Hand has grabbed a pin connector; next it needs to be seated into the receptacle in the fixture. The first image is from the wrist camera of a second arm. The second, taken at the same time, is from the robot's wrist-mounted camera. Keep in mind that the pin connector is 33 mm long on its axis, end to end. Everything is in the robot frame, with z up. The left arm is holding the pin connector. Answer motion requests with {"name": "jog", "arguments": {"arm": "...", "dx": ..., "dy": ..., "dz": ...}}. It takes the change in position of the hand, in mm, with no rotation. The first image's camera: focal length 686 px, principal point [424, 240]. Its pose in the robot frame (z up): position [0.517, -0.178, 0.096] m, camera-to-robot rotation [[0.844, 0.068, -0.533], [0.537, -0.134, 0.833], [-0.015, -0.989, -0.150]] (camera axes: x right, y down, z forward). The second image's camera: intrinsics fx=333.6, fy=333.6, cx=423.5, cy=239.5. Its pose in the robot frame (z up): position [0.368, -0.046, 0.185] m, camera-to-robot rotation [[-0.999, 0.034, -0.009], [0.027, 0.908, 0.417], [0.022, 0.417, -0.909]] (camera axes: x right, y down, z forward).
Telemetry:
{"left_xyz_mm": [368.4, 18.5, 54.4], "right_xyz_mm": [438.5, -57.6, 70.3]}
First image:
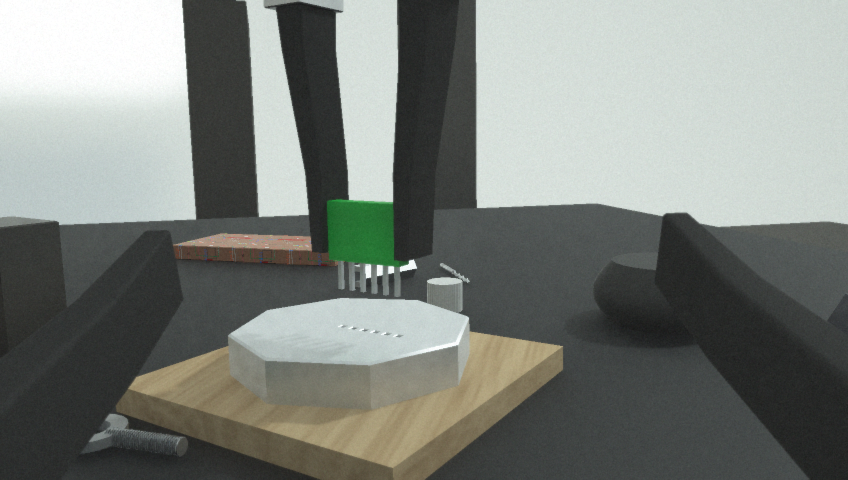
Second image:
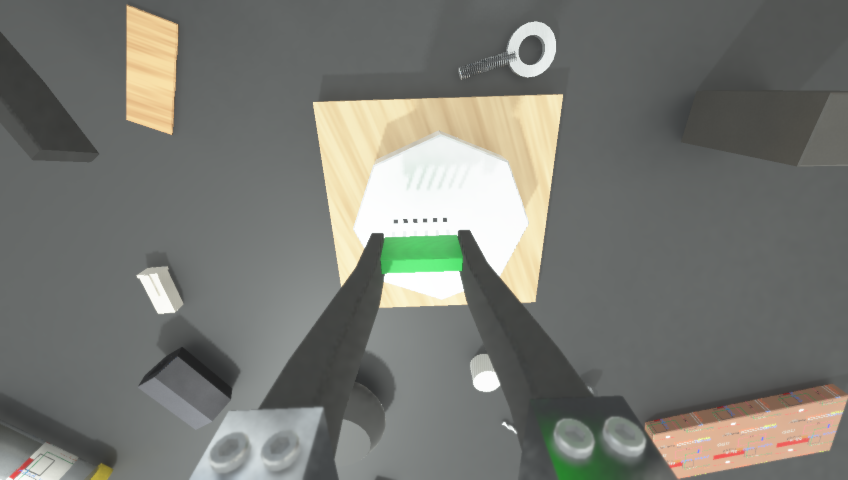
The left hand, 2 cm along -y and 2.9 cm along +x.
{"name": "jog", "arguments": {"arm": "left", "dx": 29.0, "dy": -20.0, "dz": 0.0}}

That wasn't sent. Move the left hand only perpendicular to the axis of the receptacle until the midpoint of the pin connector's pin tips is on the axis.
{"name": "jog", "arguments": {"arm": "left", "dx": 0.0, "dy": 0.0, "dz": 0.0}}
